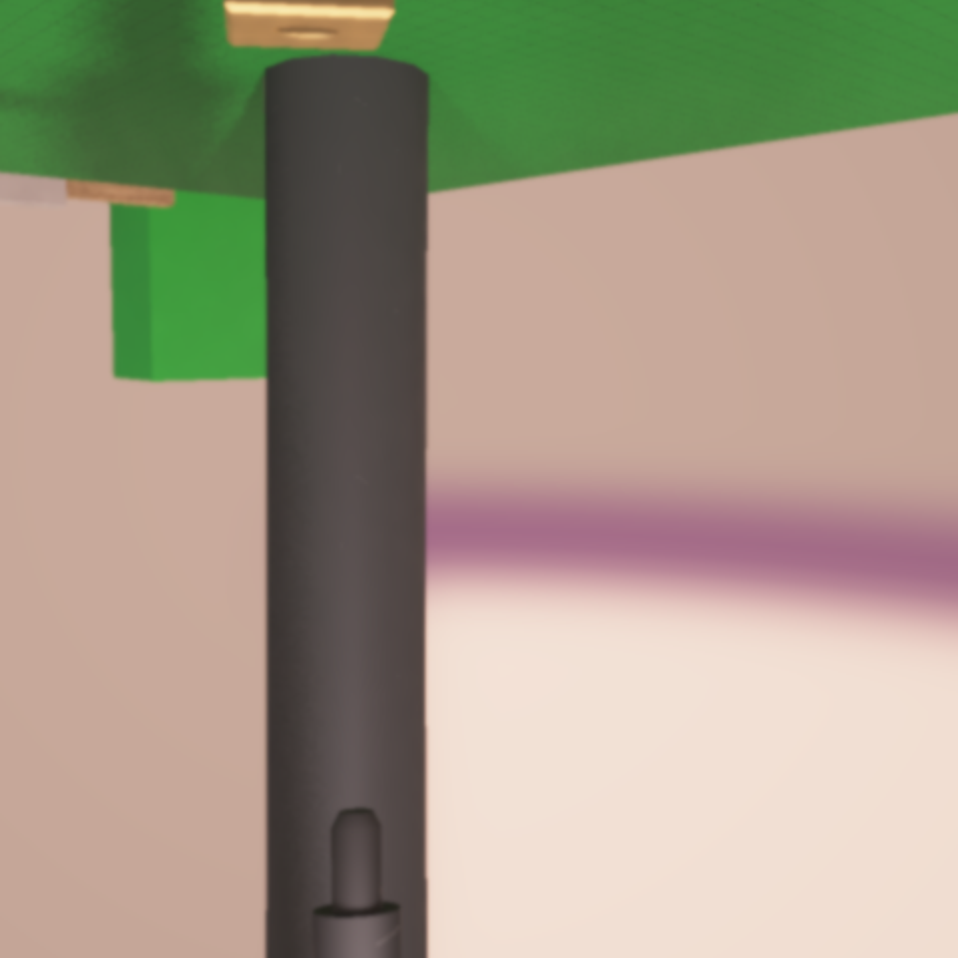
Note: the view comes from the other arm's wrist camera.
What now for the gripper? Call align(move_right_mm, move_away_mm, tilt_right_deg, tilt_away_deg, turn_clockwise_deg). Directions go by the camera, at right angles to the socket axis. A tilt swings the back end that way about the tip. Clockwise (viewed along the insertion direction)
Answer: align(-3.1, -1.8, 0, 1, 2)
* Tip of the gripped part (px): (356, 810)
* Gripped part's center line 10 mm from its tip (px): (357, 933)
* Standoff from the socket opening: 58.0 mm
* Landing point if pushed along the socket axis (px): (351, 40)
